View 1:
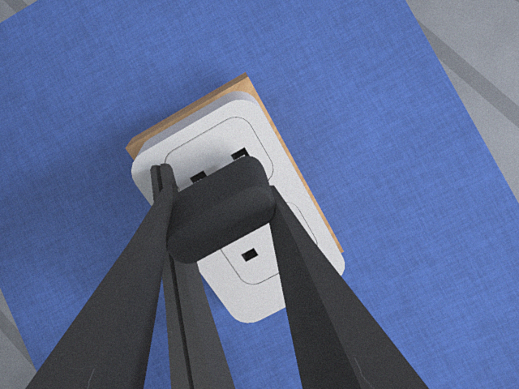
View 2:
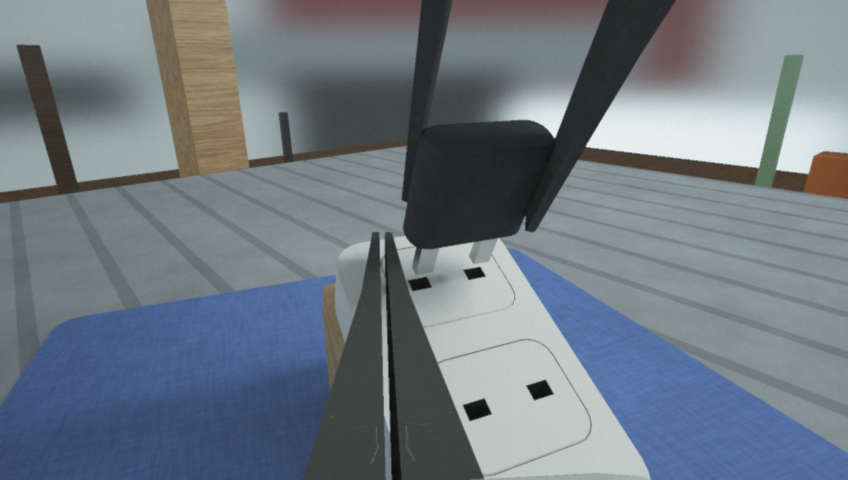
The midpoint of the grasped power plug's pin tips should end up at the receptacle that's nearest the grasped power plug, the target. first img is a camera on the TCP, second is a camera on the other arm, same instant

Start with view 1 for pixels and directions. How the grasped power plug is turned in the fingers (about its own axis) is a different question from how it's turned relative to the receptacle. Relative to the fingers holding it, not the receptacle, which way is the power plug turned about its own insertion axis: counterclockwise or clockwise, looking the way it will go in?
Counterclockwise

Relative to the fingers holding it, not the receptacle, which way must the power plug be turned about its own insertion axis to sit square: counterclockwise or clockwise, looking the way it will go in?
Clockwise

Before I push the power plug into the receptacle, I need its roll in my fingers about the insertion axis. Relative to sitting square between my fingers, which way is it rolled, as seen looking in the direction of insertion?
Counterclockwise
